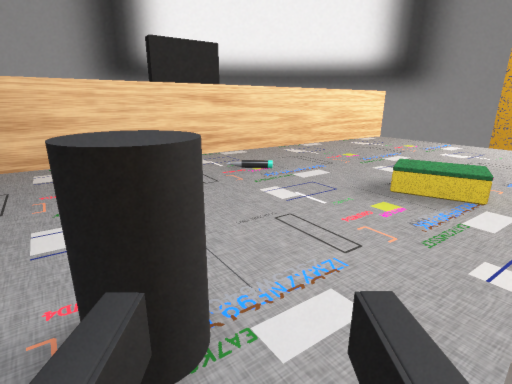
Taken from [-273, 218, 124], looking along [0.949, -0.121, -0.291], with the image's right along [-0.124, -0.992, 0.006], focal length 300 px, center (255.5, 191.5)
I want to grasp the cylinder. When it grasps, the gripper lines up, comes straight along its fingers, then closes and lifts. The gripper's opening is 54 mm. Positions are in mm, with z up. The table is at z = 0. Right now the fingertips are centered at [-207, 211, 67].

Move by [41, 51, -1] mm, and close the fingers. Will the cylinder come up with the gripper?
No

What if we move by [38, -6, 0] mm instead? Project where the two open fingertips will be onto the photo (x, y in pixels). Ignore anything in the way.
[184, 253] and [323, 253]
